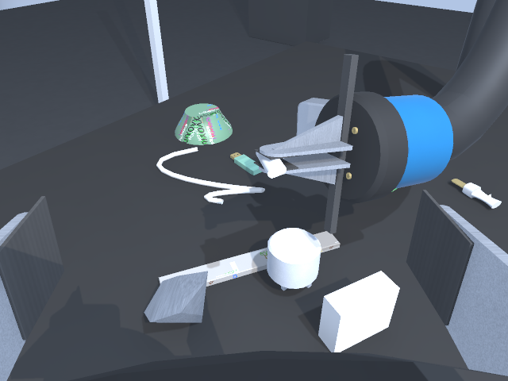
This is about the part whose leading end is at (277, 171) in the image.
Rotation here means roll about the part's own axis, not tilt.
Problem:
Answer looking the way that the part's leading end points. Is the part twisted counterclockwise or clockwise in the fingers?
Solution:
clockwise
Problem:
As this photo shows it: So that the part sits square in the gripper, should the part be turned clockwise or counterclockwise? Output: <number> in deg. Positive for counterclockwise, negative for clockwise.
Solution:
-22
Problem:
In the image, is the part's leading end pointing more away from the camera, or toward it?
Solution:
toward
